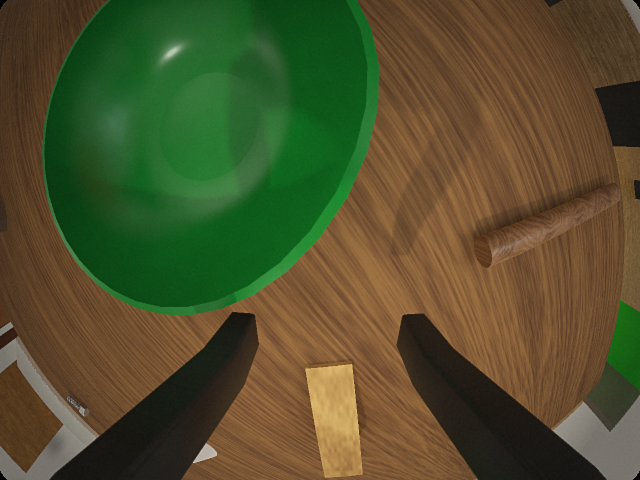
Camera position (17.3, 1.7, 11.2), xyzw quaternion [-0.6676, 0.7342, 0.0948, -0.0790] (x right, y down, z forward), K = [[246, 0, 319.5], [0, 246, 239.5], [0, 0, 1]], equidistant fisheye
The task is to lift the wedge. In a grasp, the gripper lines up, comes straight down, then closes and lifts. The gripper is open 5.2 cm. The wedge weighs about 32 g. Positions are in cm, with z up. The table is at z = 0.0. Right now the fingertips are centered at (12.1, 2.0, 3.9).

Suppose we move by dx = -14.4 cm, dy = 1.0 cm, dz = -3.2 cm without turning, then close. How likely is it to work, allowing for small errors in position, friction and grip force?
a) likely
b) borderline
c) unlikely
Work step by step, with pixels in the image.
Open fingertips: (296, 444) and (361, 443)
Their height above the table: 0.7 cm
Way in: clear.
The fingers overlap it by 3.1 cm from their tips.
Width at the pads: 2.8 cm
Once gripped, the pads press on it head-on.
Weight: about 32 g
Center of mass: (338, 431), 3.2 cm horizontally from the middle of where it's gripped
The pads can hold that.
Answer: a

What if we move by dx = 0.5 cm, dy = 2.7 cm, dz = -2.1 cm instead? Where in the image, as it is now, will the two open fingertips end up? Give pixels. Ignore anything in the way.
(211, 296) and (324, 301)

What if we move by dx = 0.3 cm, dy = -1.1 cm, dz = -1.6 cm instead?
(291, 302) and (414, 301)

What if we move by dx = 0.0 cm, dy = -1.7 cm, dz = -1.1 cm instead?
(304, 313) and (429, 310)

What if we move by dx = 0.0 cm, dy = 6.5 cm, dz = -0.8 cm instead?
(140, 316) and (234, 331)

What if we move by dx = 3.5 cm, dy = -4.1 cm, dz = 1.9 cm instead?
(384, 241) and (538, 243)

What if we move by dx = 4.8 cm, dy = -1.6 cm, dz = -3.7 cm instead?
(294, 187) and (407, 190)
